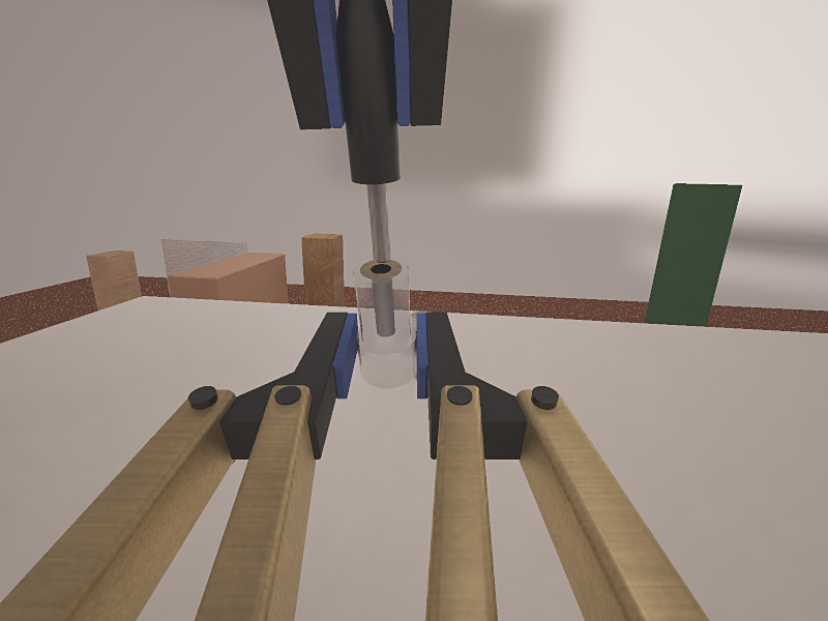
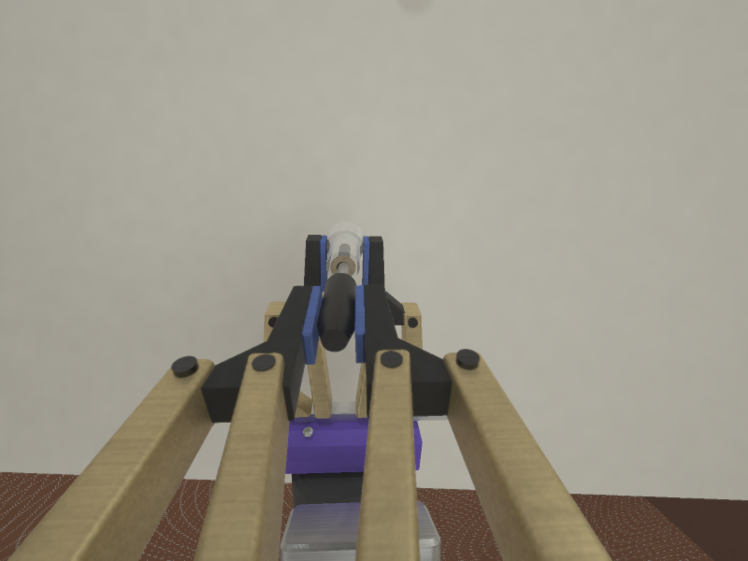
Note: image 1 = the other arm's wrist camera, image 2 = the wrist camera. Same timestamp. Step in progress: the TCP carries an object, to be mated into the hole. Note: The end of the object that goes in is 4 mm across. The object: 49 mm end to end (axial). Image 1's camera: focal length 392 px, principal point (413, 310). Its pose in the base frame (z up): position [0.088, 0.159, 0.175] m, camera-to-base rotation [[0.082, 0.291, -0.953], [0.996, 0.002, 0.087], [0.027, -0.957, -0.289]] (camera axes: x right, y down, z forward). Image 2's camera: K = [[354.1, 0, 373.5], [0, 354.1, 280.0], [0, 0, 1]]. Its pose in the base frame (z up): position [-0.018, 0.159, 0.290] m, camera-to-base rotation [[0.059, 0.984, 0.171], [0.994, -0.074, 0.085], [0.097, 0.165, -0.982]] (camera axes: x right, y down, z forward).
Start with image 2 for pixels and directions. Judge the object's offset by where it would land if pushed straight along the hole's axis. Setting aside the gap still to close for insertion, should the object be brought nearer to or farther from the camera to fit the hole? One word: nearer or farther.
farther
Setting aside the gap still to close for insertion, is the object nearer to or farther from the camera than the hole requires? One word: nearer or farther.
nearer
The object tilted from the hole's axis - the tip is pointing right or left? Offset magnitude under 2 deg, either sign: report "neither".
neither
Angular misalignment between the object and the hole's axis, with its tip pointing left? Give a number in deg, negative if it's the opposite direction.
-1
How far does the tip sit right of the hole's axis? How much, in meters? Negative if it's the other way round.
0.0003
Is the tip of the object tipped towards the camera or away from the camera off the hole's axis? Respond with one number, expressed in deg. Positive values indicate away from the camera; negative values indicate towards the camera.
4
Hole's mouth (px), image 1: (380, 269)
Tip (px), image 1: (382, 260)
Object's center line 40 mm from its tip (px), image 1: (366, 49)
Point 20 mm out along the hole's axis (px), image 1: (373, 180)
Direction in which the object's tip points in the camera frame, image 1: [0.03, 0.86, 0.51]
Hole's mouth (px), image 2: (343, 267)
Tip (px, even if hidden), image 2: (343, 266)
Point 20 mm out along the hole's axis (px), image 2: (340, 294)
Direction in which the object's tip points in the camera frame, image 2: [-0.03, -0.40, 0.92]
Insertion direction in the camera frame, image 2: [-0.04, -0.47, 0.88]
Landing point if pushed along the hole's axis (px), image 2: (344, 264)
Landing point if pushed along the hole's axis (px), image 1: (382, 266)
